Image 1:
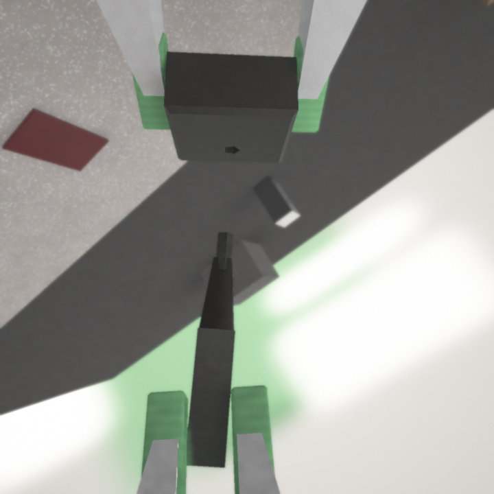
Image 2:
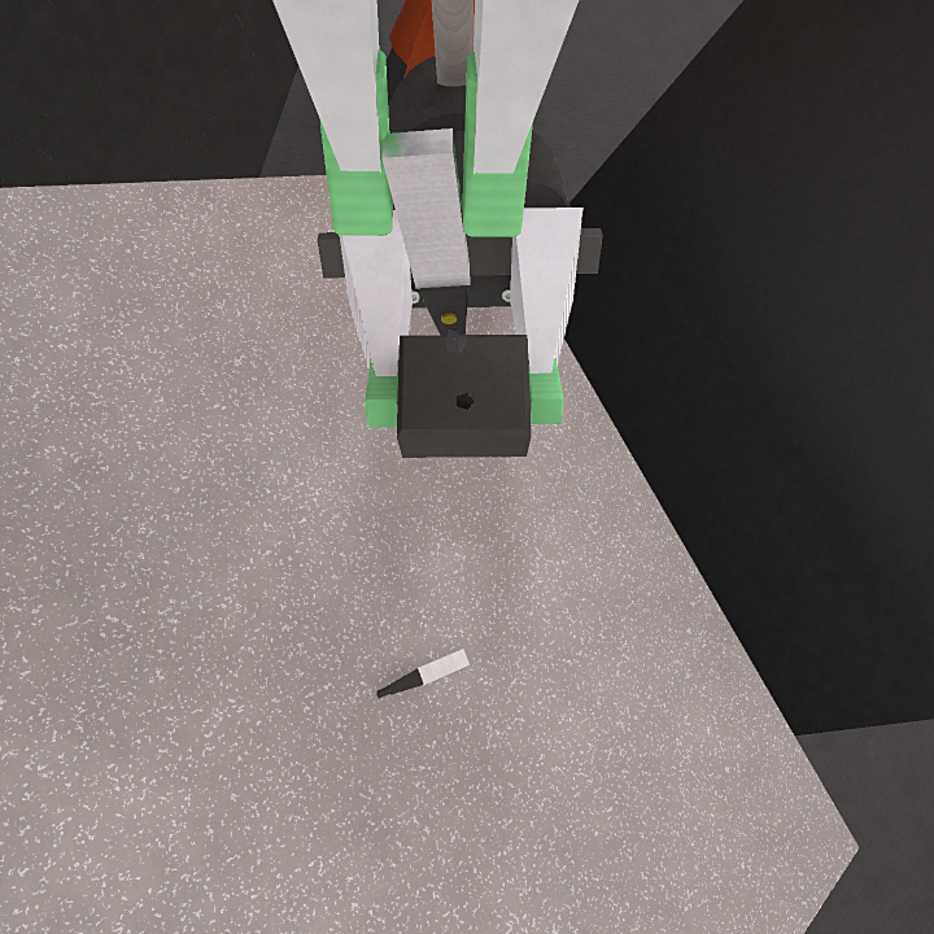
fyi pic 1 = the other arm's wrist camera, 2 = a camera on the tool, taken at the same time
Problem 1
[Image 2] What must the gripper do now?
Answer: Swing the held insert's back end 4° right, pivoting on its tip. Shift the held insert 1 mm right and 1 mm toward the camera. Then push it straight in.
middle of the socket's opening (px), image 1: (231, 150)
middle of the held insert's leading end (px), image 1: (225, 233)
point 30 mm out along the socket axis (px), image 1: (230, 253)
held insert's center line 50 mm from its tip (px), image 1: (207, 438)
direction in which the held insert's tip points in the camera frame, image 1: [0.07, -0.97, 0.22]
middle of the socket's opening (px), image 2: (464, 400)
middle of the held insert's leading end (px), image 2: (456, 345)
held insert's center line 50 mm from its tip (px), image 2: (422, 172)
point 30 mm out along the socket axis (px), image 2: (462, 338)
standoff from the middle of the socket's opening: 25 mm
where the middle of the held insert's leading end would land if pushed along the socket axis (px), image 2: (458, 396)
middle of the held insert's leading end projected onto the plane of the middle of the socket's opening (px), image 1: (226, 148)
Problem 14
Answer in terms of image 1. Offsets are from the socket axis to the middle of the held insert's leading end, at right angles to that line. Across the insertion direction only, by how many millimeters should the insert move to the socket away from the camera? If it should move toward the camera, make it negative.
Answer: +1 mm
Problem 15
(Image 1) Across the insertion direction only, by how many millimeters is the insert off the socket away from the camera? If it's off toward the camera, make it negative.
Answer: -1 mm
